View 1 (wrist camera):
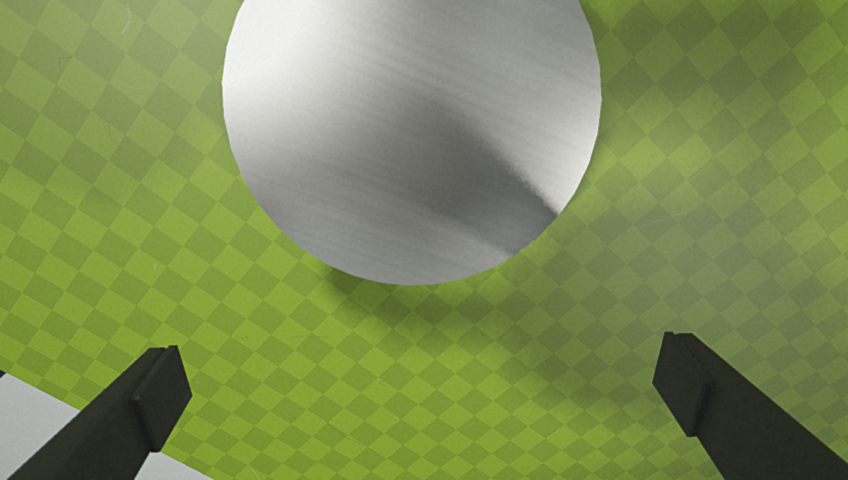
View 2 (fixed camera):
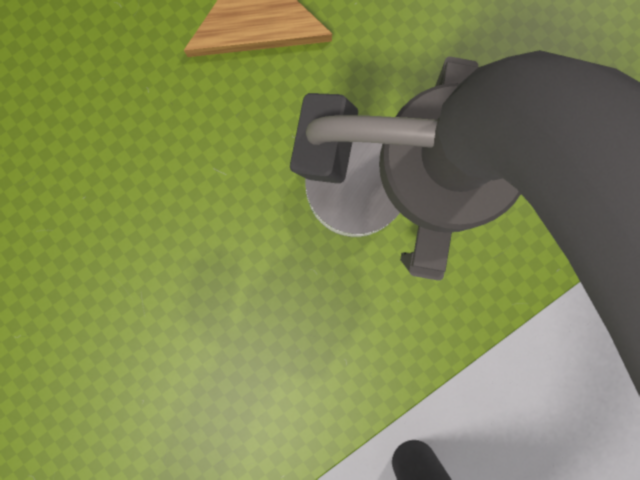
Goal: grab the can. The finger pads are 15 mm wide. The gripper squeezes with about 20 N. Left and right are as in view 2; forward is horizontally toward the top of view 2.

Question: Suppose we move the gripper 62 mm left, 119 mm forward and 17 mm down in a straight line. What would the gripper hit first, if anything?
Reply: Nothing
